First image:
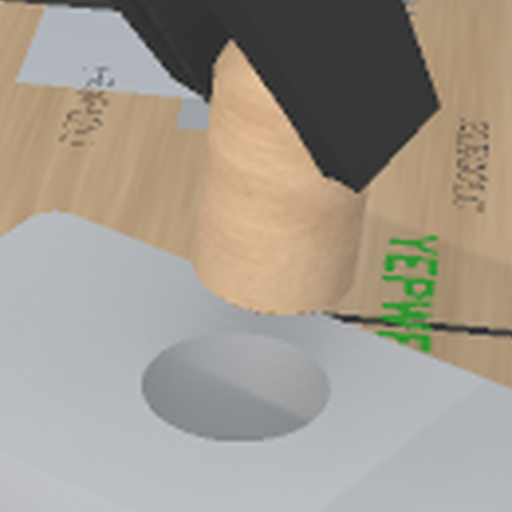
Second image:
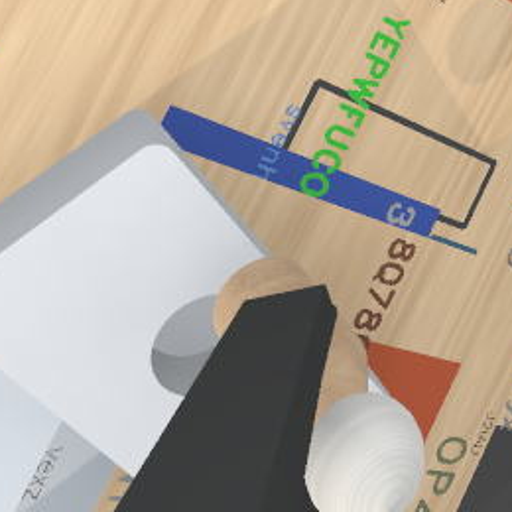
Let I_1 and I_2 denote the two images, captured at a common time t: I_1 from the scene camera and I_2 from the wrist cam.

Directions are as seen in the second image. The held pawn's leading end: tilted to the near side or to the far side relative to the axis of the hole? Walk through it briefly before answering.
Leading end at (262, 301)
50 mm back along its center line: (374, 473)
If it were straight, that would be at (357, 467)
The difference has a component of 16.4 px to the far side
At about 5.35 px/mm, that's 16.4 / 5.35 = 3.1 mm
Its back end leans asin(3.1 / 50) = 4° that way, so its leading end points to the near side
Answer: Near side
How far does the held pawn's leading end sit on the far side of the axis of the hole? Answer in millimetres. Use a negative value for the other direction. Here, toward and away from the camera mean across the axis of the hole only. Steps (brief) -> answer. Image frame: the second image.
The second image: leading end at (262, 301), hole at (209, 345)
The first image: leading end at (273, 270), hole at (236, 385)
Let g be the gap along the axis, d the offset away from the second image's camera, and s the offset to the right in the second image
s ≈ 12.5 mm
In the second image it looks -2.8 mm out along the axis: 0.55 g + 0.83 d - 0.06 s = -2.8
In the first image it looks 14.2 mm out along the axis: 0.81 g - 0.42 d + 0.4 s = 14.2
Solving: g = 7.5 mm, d = -7.4 mm
Answer: -7.4
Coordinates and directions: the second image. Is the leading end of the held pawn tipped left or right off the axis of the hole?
Left
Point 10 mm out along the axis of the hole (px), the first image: (239, 315)
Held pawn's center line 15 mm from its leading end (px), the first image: (287, 167)
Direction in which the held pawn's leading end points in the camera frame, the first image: [-0.14, 0.83, 0.54]
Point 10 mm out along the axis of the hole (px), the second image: (219, 372)
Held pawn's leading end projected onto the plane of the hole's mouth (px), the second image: (253, 284)
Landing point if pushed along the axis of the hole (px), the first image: (271, 321)
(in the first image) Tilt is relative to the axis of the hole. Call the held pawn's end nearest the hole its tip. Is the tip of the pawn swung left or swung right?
It's swung left.
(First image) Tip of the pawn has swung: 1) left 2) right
1
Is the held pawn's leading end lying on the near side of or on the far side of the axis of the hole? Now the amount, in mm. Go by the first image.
Far side, 14.0 mm
